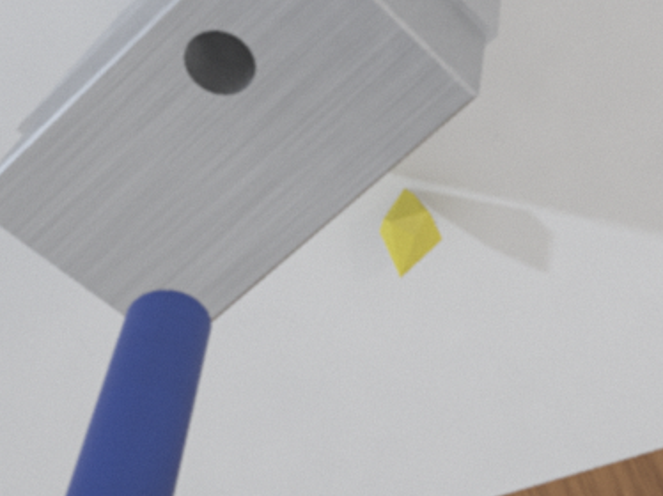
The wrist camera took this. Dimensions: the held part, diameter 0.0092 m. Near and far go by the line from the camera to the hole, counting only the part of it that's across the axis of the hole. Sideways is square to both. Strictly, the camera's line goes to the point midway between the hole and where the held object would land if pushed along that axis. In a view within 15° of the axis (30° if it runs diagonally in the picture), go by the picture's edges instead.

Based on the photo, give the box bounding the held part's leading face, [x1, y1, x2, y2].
[137, 292, 203, 343]
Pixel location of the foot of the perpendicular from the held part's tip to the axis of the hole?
x=84, y=281
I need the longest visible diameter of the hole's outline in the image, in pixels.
75
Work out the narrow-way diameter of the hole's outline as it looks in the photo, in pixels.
62
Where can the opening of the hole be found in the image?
x=220, y=63
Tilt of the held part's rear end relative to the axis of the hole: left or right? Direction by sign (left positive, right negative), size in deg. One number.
-5
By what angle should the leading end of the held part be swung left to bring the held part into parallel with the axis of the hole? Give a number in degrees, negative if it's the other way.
-5
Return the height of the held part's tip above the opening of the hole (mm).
65.8
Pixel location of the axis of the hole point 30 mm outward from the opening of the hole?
x=169, y=144
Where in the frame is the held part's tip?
x=170, y=318
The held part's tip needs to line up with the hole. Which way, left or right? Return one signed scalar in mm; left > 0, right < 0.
9.9
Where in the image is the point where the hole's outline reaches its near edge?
x=234, y=35
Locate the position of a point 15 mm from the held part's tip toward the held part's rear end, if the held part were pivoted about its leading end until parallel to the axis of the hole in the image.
x=131, y=397
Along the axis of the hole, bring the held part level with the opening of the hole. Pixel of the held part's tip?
x=278, y=93
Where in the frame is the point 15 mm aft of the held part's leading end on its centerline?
x=147, y=398
